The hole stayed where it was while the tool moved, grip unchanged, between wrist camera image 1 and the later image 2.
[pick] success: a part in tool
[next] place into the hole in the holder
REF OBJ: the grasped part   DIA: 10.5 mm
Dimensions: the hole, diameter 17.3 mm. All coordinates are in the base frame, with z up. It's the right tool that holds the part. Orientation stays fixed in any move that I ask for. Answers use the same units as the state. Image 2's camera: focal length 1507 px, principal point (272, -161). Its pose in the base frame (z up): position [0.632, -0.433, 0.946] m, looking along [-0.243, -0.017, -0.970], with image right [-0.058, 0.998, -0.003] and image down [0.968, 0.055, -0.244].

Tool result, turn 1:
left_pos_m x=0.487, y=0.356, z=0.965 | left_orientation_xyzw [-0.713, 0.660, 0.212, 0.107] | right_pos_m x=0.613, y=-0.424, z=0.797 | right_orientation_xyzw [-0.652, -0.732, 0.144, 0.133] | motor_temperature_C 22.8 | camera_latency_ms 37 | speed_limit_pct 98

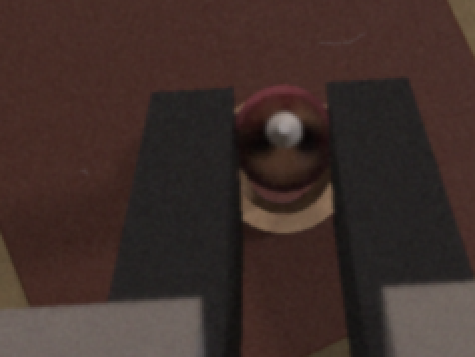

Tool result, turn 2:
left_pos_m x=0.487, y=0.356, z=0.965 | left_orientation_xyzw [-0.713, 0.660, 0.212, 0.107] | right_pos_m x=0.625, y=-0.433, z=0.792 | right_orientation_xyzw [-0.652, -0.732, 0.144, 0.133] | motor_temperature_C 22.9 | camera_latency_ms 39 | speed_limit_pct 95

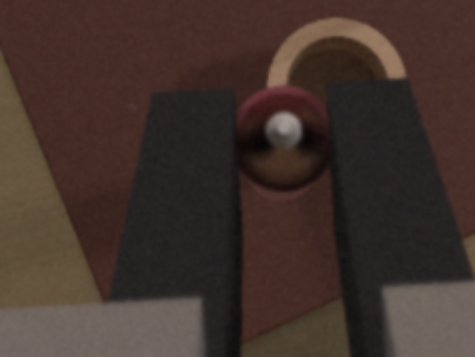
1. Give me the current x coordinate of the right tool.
0.625 m
